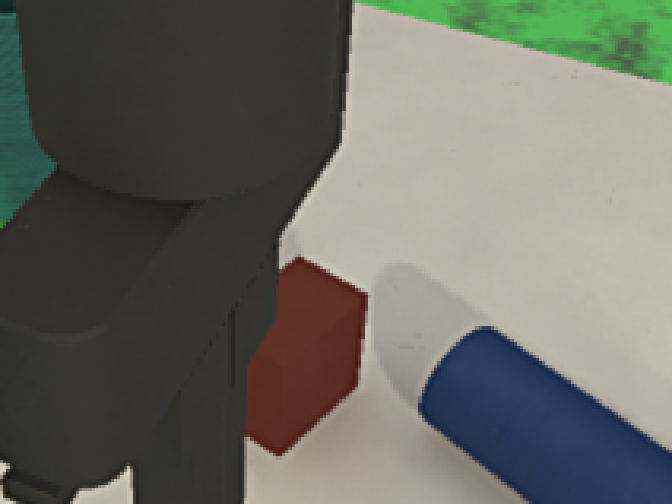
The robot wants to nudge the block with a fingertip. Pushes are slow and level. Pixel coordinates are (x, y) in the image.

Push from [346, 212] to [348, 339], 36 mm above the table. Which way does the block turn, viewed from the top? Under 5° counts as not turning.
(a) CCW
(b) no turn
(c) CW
c
